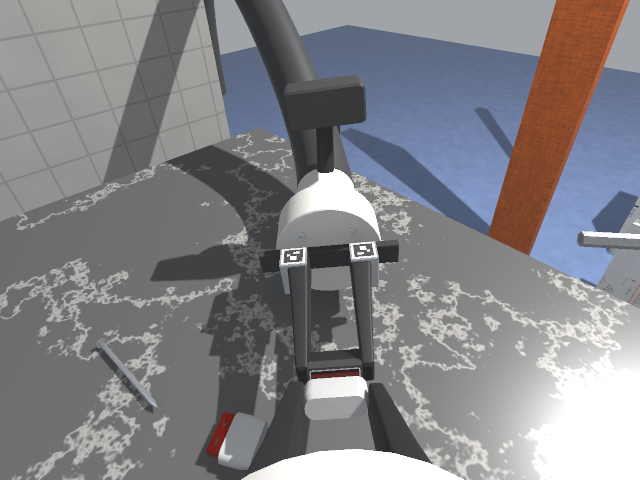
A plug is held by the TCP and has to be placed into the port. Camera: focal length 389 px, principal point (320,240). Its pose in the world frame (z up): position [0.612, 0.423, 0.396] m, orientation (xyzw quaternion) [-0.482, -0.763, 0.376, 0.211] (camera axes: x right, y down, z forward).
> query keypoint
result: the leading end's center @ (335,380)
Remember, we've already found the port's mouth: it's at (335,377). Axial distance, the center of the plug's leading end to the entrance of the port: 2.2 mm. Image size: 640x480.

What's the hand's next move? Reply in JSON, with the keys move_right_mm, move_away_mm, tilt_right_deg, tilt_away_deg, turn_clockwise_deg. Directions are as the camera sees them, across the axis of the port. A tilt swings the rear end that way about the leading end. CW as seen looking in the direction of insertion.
{"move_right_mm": -0.2, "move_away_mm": -0.2, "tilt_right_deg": 0, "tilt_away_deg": 0, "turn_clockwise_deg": 0}

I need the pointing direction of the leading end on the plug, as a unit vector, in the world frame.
[-0.74, -0.35, -0.58]

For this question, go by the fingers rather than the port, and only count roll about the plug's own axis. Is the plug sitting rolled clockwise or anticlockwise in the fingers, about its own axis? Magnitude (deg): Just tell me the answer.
Anticlockwise, 6°

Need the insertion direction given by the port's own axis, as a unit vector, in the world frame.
[-0.74, -0.35, -0.58]
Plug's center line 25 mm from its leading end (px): (335,406)
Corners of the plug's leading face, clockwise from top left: (311,374), (359,371), (360,385), (312,388)
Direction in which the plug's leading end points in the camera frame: [0.04, -0.07, 1.00]
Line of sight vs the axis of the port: 23°
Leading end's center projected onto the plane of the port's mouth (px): (335,378)
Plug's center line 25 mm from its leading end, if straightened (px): (335,406)
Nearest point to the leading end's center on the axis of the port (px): (335,379)
